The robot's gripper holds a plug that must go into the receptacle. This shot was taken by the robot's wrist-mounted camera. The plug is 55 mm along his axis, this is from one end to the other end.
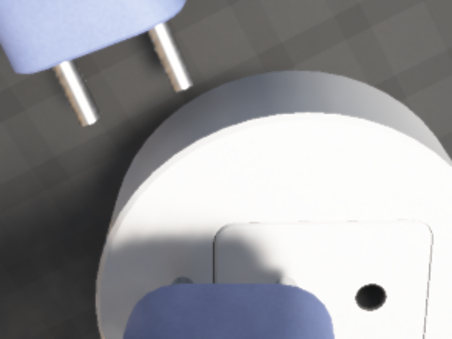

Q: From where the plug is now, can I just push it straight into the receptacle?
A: No. Swing the plug's back end 2.7° right and 4.2° farther from the camera, pivoting on its tip. Move the plug 16.0 mm right and 7.2 mm farther from the camera. Then push it straight in.
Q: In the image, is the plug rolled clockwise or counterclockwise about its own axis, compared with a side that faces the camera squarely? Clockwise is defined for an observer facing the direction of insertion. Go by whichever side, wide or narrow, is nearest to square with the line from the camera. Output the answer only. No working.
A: counterclockwise
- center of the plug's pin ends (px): (234, 285)
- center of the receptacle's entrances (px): (321, 298)
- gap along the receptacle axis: 2.5 mm
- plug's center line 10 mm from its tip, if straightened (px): (235, 325)
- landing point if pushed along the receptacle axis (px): (234, 276)
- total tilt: 5.0°
